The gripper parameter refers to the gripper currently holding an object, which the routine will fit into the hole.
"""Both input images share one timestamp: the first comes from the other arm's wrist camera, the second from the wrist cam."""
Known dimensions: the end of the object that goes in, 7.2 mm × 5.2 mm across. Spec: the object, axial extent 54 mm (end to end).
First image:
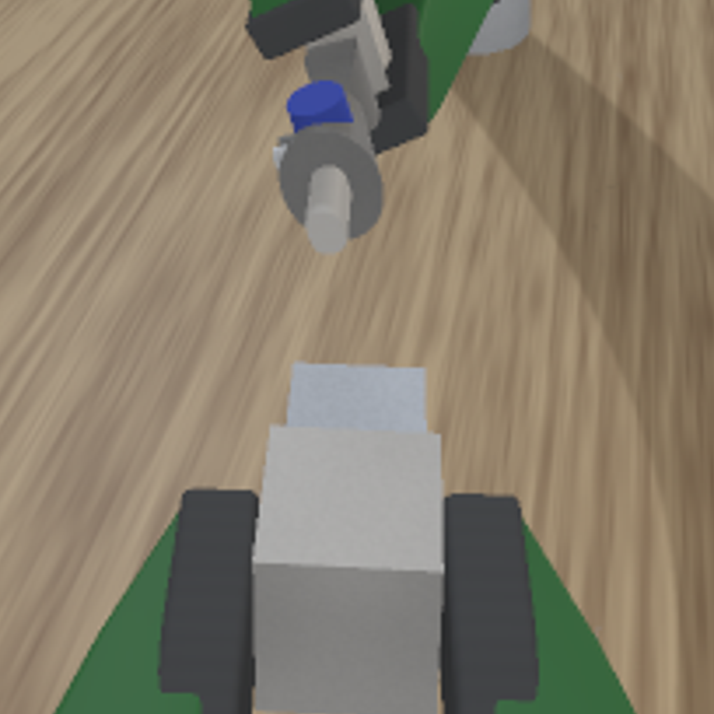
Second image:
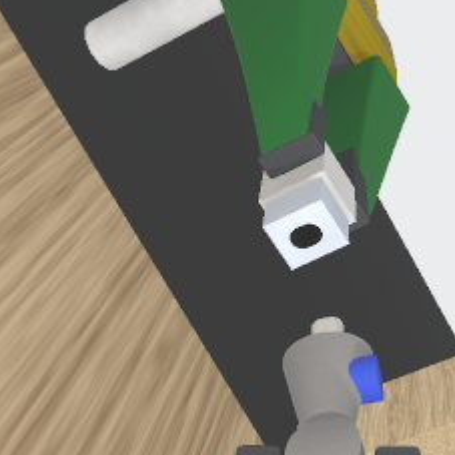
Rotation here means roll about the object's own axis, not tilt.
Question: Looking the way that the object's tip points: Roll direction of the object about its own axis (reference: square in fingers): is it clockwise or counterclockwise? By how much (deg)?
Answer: counterclockwise, 13°
